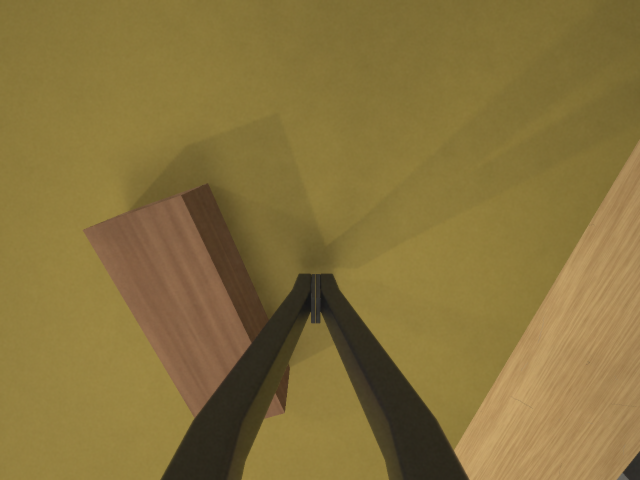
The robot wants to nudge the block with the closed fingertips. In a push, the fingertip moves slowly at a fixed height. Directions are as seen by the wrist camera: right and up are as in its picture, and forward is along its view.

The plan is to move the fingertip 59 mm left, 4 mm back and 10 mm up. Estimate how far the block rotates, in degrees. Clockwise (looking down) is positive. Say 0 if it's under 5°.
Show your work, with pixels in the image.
The push goes from (315, 284) to (189, 265).
In the image, it goes mostly left.
The center of mass is at (206, 312). Projected to the push's height, it's at (209, 307).
The push's line passes above the center of mass.
Pushing left, above the center of mass, turns it counterclockwise.
Answer: -30

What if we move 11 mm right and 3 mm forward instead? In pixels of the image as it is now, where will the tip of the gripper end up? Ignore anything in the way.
(338, 283)

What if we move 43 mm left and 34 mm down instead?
(226, 356)

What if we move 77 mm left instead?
(155, 284)

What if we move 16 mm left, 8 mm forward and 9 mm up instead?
(284, 265)

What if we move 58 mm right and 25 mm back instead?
(458, 293)
